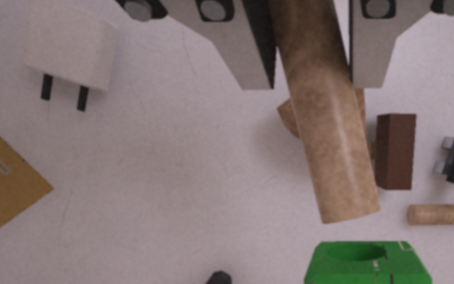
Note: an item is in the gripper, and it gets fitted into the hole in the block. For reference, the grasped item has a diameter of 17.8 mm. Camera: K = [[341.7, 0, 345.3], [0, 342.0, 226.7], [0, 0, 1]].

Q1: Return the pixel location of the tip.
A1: [351, 215]
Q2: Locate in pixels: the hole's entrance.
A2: [356, 251]
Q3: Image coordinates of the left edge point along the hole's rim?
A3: [326, 251]
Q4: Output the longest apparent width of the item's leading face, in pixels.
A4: 61
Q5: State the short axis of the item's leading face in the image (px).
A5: 6
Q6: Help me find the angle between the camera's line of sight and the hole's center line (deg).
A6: 72.8
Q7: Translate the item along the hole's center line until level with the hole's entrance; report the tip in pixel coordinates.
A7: [351, 254]
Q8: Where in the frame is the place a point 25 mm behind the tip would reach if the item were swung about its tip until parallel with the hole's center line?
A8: [350, 127]
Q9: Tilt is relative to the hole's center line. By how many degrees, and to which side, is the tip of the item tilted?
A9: 12.9° to the right
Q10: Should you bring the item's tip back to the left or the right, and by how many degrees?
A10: The left, 12.9°
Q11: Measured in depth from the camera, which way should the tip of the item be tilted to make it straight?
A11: Away from the camera
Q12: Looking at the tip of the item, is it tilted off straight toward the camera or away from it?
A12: Toward
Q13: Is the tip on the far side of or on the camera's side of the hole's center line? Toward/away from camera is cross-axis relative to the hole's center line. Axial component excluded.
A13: camera's side
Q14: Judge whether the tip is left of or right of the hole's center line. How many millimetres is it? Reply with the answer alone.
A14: 1.5 mm left
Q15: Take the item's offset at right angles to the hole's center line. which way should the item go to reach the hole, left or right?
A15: right
